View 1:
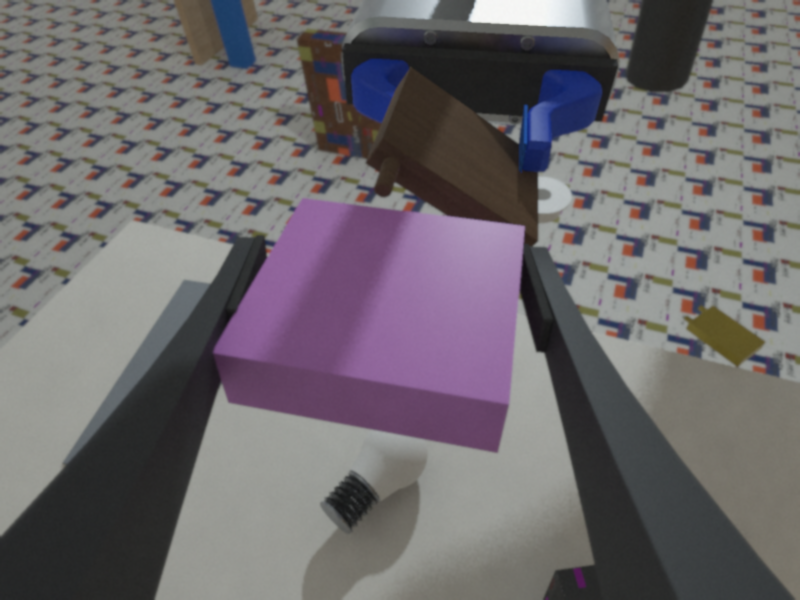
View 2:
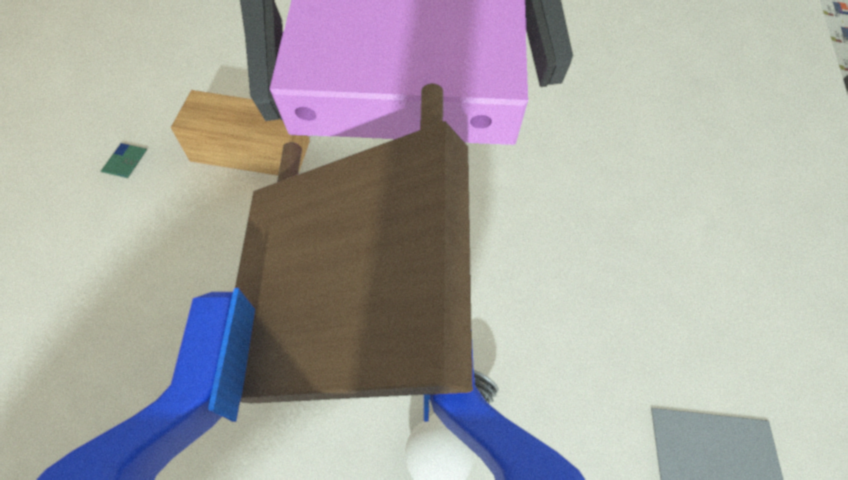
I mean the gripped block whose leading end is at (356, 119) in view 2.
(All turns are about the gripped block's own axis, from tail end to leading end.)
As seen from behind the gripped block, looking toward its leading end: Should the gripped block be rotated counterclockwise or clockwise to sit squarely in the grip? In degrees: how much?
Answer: 32° clockwise
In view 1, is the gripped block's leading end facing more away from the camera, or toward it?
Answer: toward
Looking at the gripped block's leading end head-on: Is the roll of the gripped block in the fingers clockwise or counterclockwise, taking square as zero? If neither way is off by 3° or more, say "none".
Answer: clockwise
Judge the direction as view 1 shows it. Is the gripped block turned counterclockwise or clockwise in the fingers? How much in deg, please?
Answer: 32° clockwise
